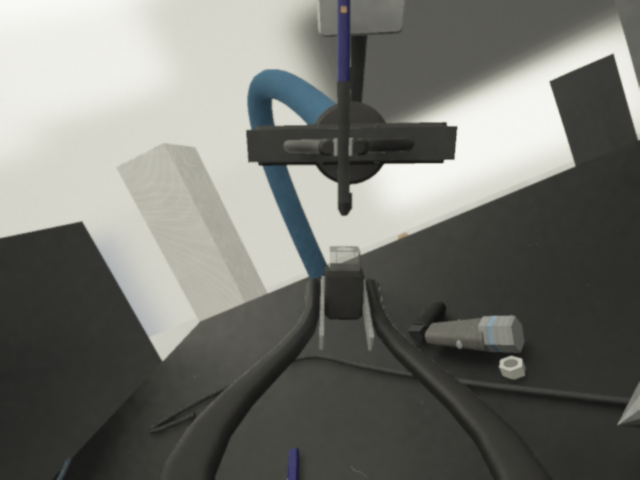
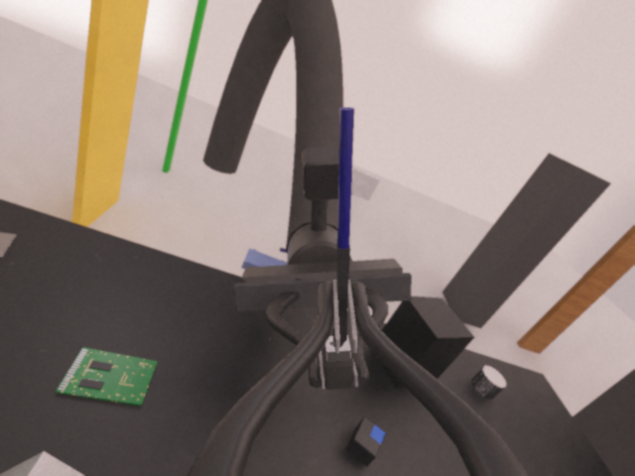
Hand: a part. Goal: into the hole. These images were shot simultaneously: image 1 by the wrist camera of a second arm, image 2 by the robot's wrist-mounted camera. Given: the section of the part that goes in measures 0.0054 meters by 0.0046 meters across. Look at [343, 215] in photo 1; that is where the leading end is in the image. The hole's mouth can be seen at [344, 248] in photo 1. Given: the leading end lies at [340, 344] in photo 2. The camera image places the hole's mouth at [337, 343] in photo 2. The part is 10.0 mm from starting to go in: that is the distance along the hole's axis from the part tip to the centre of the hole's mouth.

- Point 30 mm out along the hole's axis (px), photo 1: [346, 158]
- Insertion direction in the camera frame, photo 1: [-0.01, 0.98, 0.21]
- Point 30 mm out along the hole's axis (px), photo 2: [337, 287]
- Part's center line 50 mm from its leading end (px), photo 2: [343, 228]
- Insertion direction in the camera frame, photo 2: [0.03, 0.87, 0.49]
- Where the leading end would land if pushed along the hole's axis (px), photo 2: [340, 361]
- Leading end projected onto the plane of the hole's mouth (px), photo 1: [343, 242]

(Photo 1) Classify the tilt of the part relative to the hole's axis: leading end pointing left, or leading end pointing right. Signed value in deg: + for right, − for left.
1

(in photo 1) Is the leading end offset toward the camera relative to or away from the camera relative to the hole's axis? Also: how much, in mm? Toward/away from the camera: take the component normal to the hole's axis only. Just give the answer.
Away, 9.9 mm

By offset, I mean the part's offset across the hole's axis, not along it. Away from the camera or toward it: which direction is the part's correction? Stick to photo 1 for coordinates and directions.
Toward the camera.

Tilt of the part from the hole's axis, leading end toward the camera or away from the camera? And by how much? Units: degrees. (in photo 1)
Away, 3°
